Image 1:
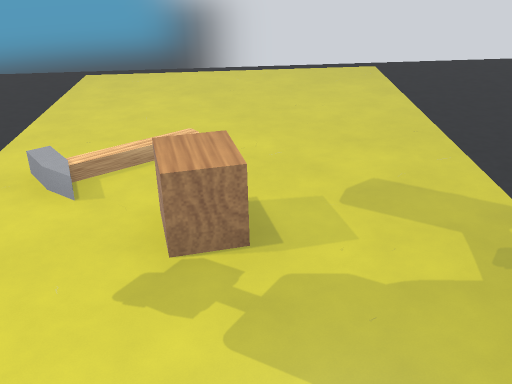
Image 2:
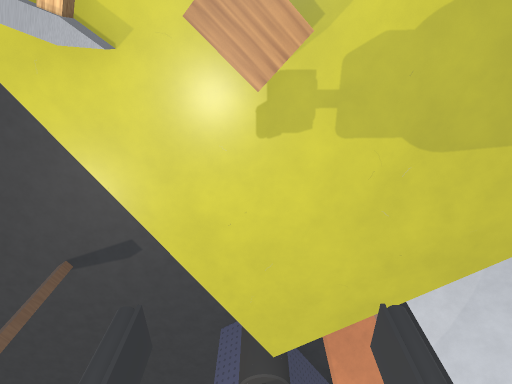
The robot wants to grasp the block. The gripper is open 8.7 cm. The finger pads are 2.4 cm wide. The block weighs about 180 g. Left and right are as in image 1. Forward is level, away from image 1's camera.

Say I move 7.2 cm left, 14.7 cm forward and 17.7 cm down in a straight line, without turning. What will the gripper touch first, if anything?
Nothing
